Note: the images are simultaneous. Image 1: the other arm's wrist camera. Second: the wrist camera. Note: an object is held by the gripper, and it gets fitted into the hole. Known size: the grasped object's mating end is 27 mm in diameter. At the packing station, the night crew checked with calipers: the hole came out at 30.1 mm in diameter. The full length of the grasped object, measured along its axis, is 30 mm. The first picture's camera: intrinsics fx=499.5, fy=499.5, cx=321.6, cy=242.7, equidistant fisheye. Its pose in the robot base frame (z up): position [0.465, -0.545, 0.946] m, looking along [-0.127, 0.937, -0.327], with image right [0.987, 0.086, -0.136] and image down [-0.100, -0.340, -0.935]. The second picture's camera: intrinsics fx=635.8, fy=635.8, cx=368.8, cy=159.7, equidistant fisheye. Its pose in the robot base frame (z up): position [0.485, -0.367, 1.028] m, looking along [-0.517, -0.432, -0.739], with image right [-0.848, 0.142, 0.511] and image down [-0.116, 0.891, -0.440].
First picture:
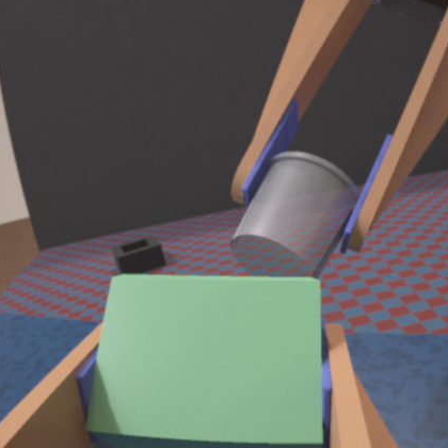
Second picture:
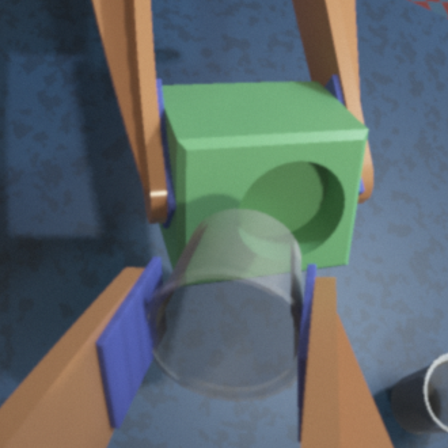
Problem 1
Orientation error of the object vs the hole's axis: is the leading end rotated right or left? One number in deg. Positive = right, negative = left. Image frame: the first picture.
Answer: -23
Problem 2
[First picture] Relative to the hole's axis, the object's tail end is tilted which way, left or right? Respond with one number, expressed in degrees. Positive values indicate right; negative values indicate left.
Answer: 23
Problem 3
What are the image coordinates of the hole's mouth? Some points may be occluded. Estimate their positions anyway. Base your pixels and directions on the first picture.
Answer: (205, 311)
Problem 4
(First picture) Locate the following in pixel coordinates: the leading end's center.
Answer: (271, 264)
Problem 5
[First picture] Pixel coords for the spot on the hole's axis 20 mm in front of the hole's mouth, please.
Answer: (212, 249)
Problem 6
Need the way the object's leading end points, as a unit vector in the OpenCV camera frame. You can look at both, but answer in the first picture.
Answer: [-0.38, 0.76, -0.52]
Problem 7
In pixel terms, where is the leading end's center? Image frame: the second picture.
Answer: (244, 258)
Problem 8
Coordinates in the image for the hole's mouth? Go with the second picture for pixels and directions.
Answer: (292, 212)
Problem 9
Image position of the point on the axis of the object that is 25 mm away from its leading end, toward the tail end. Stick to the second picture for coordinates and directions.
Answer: (228, 327)
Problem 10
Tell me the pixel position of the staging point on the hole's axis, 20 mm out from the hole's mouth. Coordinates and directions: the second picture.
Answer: (320, 254)
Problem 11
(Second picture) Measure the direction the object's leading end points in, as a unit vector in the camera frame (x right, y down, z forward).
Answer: [-0.04, -0.44, 0.90]
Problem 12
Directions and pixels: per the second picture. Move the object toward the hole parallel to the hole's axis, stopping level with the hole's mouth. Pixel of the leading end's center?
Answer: (227, 223)
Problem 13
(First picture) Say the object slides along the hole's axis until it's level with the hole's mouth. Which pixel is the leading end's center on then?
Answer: (269, 314)
